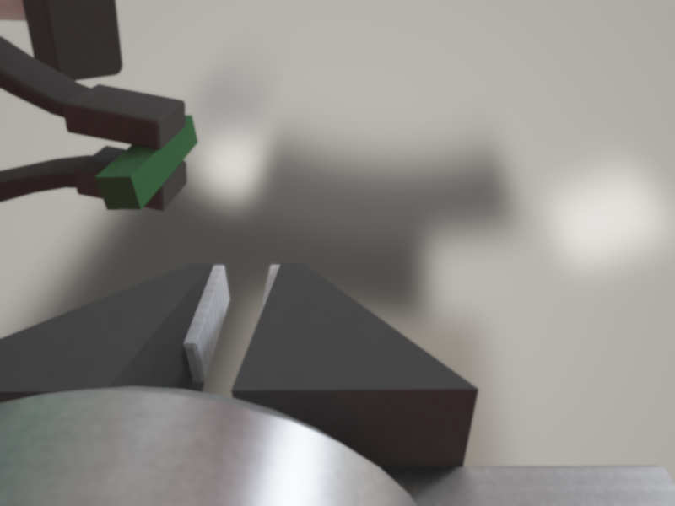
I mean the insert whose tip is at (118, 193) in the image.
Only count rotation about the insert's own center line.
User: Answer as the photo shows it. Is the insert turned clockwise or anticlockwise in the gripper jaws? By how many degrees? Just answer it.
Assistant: anticlockwise, 12°

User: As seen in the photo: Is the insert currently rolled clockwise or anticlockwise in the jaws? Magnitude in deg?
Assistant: anticlockwise, 12°

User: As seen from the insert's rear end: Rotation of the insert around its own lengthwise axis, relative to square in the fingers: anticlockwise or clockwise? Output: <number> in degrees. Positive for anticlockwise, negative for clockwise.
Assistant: -12

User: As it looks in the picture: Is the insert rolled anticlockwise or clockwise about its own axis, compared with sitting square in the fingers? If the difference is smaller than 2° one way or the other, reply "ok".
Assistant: anticlockwise
